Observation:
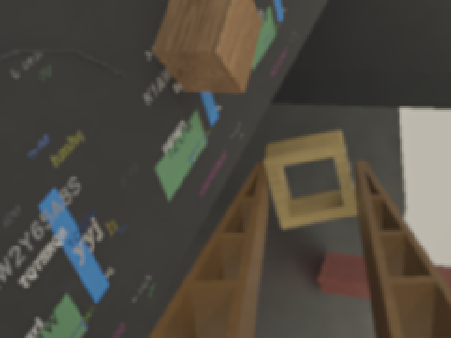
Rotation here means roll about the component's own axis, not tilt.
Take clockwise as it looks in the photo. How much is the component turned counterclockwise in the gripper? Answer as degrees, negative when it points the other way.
11

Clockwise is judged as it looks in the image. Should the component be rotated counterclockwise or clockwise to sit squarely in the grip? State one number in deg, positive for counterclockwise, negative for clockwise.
-11

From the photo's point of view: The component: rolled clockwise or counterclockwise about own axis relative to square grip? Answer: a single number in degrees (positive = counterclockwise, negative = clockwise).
11
